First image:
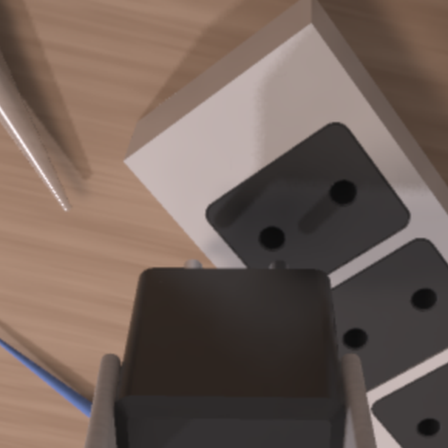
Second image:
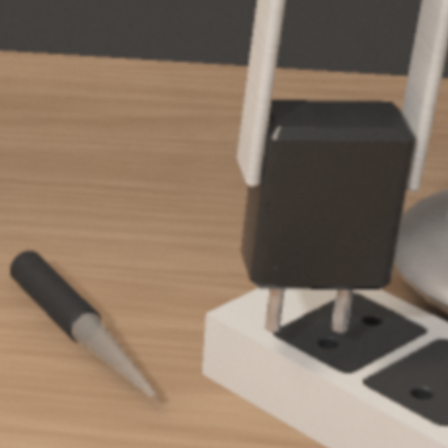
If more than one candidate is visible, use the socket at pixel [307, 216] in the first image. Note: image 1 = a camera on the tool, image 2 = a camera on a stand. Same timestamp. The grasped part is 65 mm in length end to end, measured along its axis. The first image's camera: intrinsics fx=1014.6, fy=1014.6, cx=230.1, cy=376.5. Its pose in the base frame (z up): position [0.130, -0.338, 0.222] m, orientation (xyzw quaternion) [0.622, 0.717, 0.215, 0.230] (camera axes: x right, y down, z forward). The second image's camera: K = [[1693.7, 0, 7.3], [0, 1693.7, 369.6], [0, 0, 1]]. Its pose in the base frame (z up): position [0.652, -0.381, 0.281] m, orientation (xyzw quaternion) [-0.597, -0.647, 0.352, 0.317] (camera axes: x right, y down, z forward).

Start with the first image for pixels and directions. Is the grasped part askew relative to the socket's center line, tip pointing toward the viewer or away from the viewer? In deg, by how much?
away, 1.0°

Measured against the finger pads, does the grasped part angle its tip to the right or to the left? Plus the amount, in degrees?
right, 1.3°

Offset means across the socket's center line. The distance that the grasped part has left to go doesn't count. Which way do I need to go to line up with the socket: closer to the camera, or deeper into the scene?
Closer to the camera.

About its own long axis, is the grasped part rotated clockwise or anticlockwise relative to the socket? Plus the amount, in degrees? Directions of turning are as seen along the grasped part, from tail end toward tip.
clockwise, 37.7°

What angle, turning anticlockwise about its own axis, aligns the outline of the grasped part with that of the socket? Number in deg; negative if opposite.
+37.7
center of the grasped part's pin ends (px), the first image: (236, 267)
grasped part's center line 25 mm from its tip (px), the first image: (233, 328)
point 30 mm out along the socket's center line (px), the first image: (307, 287)
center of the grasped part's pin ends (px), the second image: (305, 329)
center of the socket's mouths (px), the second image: (350, 331)
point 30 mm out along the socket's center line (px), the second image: (361, 239)
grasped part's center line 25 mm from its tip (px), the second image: (316, 250)
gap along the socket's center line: 7.0 mm
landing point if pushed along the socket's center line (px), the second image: (303, 350)
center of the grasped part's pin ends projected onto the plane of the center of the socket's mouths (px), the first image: (237, 251)

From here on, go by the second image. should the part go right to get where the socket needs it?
yes

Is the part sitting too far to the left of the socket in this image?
Yes
